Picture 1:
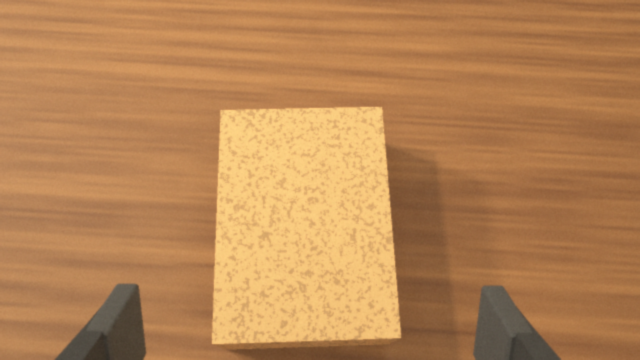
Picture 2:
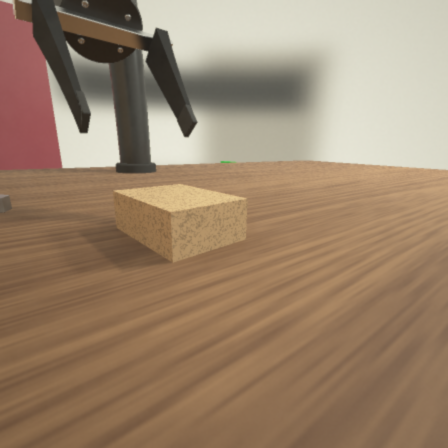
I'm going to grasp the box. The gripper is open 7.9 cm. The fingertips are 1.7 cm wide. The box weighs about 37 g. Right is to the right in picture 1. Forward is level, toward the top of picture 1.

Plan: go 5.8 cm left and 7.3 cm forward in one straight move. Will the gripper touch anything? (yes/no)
no
